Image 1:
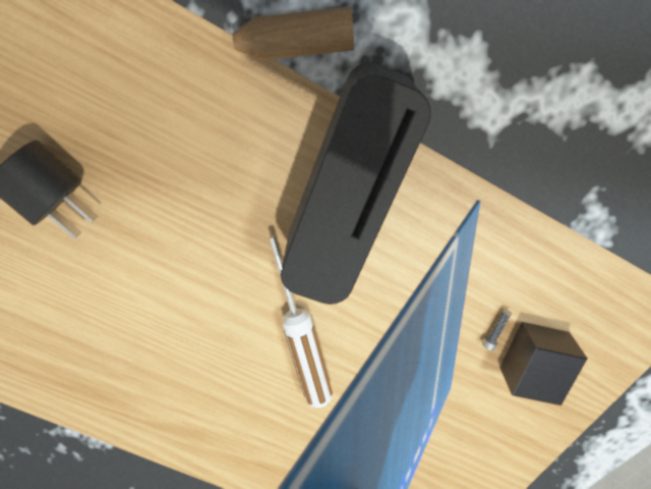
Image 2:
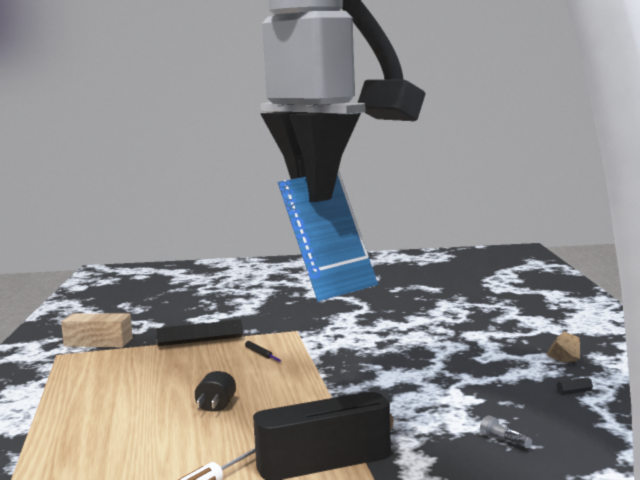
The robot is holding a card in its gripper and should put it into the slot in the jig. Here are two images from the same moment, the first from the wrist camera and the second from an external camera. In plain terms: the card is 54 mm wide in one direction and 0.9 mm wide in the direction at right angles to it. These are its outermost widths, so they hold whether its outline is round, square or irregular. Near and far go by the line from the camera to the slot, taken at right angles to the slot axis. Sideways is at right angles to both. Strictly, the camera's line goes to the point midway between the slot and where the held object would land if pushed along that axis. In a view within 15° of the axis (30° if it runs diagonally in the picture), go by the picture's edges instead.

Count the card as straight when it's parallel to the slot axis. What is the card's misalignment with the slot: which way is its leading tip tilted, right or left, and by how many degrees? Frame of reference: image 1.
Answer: Right, 24 degrees

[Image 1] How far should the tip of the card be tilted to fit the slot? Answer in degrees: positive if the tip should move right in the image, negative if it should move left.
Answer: -24°

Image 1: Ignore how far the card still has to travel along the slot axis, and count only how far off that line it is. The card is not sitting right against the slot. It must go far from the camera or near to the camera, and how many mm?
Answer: Near to the camera, by 7.3 mm.

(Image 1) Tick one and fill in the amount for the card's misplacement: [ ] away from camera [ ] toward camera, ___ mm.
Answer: Away from camera, 7.3 mm

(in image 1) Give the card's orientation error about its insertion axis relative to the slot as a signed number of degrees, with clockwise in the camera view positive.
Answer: -19°

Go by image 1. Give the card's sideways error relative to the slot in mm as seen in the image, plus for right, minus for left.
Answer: +11.6 mm
